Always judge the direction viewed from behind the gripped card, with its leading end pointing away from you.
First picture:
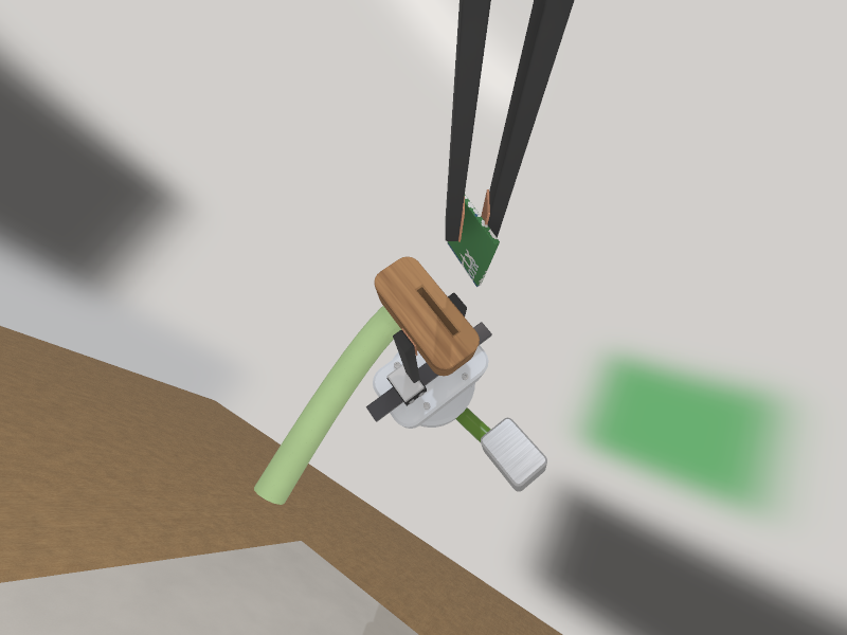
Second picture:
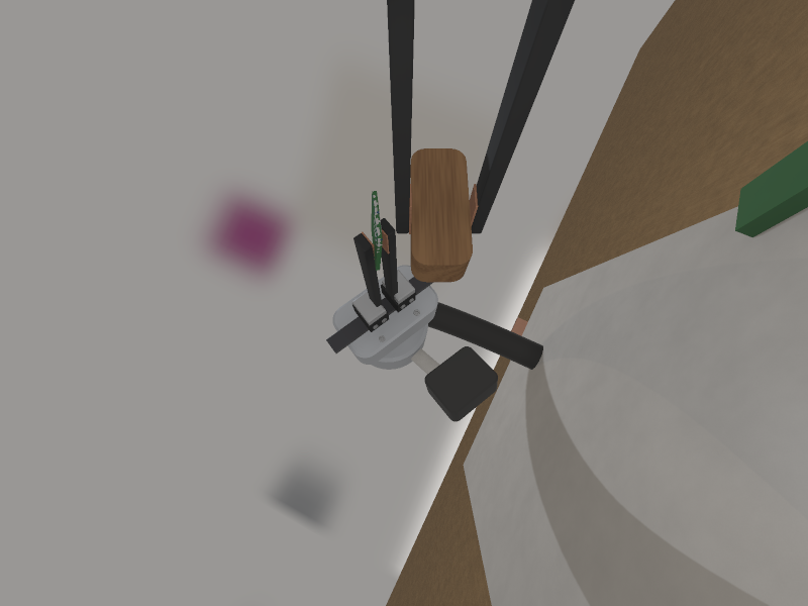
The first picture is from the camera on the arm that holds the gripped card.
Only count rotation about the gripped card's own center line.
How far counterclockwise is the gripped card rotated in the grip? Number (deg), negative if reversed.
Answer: 30.7
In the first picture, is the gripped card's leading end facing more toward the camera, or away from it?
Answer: away
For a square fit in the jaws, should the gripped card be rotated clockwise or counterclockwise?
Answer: clockwise
